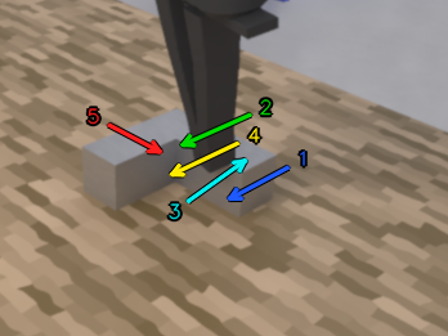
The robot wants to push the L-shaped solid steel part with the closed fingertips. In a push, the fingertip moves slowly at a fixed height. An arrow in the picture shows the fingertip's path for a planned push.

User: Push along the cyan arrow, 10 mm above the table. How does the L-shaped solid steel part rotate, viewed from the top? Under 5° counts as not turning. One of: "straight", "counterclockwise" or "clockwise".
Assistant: counterclockwise
